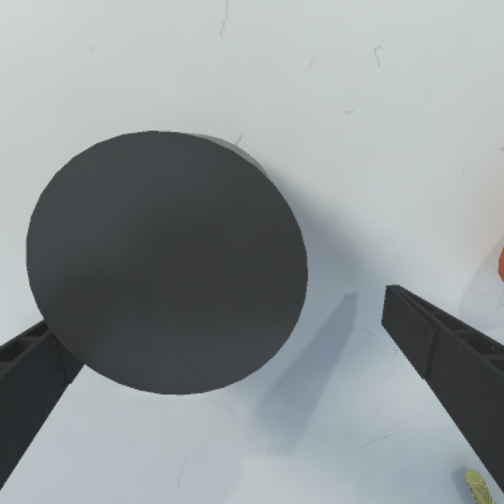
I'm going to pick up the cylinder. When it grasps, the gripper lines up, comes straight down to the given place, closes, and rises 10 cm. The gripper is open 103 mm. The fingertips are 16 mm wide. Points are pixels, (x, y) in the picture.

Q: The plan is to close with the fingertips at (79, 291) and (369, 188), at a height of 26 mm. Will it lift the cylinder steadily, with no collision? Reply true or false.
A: true
